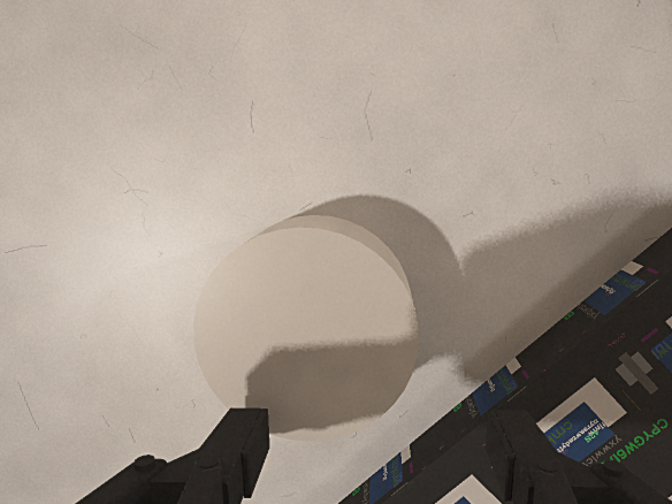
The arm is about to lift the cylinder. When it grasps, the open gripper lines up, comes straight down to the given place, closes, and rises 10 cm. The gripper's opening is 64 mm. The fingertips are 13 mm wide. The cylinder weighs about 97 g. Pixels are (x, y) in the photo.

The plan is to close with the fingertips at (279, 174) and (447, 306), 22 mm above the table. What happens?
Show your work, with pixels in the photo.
Way in: clear.
The fingers overlap it by 8 mm from their tips.
They only catch its edge, so the first finger pushes it aside.
Answer: A finger catches its edge, and pushes it aside.
